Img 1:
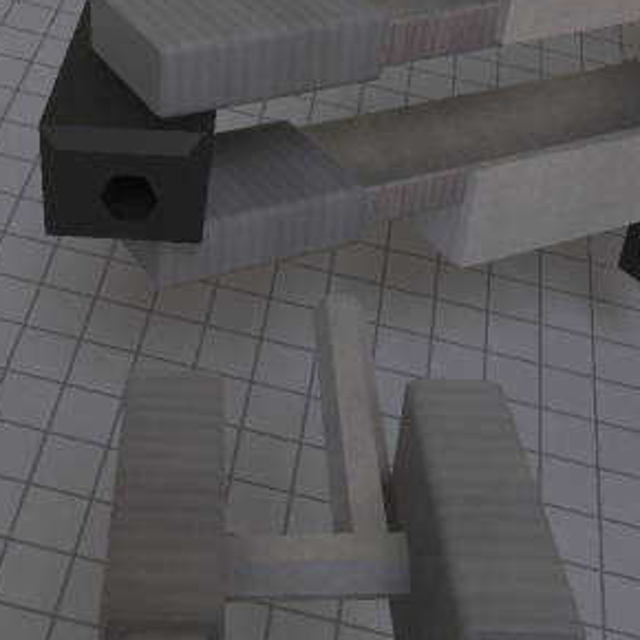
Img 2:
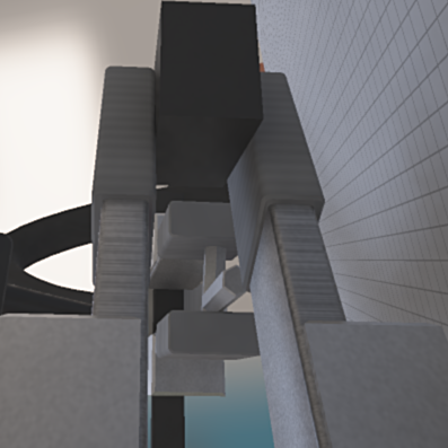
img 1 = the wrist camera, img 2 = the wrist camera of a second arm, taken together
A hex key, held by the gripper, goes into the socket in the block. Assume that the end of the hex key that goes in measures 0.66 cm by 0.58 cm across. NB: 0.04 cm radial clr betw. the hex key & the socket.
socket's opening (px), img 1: (128,198)
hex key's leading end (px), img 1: (338,311)
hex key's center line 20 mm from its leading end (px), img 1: (352,417)
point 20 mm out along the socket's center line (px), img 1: (109,288)
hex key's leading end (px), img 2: (236,280)
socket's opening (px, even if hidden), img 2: (187,148)
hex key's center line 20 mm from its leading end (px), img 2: (223,292)
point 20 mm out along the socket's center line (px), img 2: (179,172)
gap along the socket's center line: 6.2 mm
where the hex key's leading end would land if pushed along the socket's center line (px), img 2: (241,276)
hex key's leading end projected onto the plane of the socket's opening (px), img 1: (336,283)
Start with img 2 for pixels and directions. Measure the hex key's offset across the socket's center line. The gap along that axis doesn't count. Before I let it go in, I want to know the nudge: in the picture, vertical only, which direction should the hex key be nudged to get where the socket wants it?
Up
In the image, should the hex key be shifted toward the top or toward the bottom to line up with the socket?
Toward the top
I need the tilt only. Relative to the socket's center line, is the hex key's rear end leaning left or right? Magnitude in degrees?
right, 1°
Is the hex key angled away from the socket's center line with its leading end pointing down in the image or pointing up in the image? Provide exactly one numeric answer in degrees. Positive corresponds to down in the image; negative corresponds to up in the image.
-2
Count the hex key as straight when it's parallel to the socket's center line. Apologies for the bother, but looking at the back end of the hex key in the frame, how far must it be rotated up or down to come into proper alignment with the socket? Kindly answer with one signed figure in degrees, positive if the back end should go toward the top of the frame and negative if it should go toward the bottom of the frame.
+2°
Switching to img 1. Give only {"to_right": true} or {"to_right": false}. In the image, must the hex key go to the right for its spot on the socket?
{"to_right": false}
